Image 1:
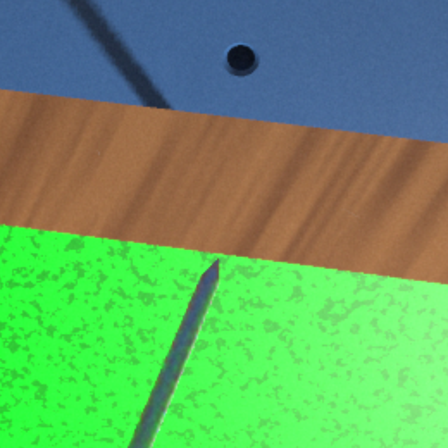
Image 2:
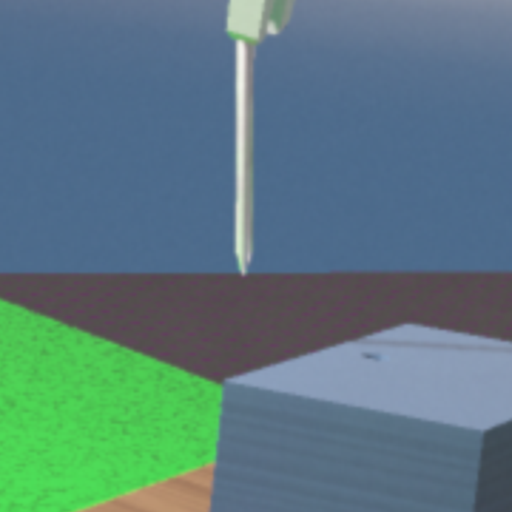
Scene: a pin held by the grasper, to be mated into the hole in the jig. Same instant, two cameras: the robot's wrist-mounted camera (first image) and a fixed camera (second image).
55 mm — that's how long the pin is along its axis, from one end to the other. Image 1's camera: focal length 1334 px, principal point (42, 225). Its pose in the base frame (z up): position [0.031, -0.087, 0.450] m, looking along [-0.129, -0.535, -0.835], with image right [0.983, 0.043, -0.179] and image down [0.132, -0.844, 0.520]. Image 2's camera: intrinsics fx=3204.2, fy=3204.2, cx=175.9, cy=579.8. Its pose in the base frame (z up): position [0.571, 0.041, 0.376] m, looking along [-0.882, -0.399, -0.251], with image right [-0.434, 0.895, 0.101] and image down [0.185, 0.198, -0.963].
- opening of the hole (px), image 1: (240, 59)
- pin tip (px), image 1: (218, 259)
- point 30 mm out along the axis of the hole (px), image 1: (227, 159)
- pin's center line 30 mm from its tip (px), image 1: (156, 407)
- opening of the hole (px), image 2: (376, 356)
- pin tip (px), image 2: (244, 275)
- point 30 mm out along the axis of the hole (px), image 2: (395, 193)
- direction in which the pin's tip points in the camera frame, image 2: [-0.01, 1.00, 0.00]
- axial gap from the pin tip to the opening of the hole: 11 mm
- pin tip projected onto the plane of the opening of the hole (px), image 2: (238, 331)
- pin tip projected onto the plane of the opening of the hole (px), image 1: (223, 222)
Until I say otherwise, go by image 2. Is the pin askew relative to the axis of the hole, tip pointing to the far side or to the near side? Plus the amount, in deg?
near side, 14.3°
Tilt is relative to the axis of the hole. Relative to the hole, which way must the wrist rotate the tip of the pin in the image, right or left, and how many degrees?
Left, 6.1 degrees
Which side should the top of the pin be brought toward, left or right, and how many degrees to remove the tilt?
Right, 6.1°
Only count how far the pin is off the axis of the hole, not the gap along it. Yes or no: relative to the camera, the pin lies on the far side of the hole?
Yes
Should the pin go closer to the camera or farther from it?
Closer
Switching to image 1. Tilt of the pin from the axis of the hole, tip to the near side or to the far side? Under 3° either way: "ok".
near side
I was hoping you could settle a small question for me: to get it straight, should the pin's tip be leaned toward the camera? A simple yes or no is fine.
No
